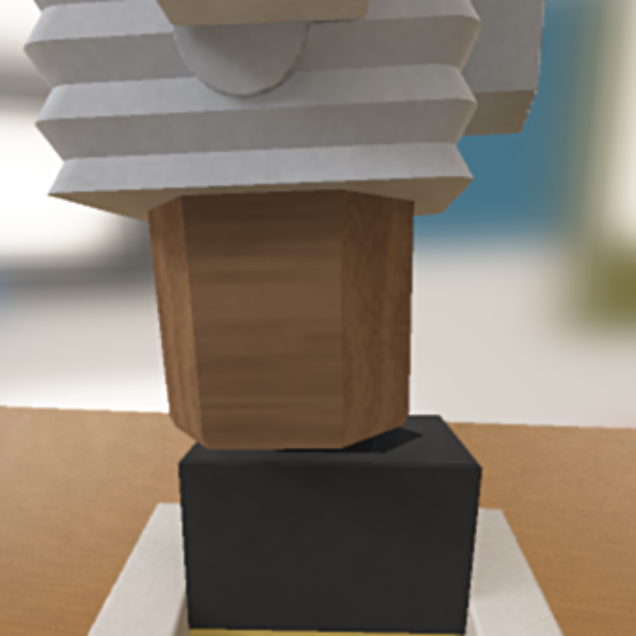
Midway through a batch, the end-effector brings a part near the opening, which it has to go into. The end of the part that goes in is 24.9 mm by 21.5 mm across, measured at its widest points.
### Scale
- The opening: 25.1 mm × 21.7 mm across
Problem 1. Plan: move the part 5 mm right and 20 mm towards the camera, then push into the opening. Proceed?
Not yet. That move goes the wrong way. Tilt the part's tail end 2° right, pivoting on its tip. Twist it 4° counterclockwise, as seen from its tail end. Move the part 5 mm right and 20 mm away from the camera. Then push it straight in.
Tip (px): (287, 425)
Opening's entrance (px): (330, 433)
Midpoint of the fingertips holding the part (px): (284, 86)
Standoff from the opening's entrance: 5 mm
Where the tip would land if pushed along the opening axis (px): (288, 471)
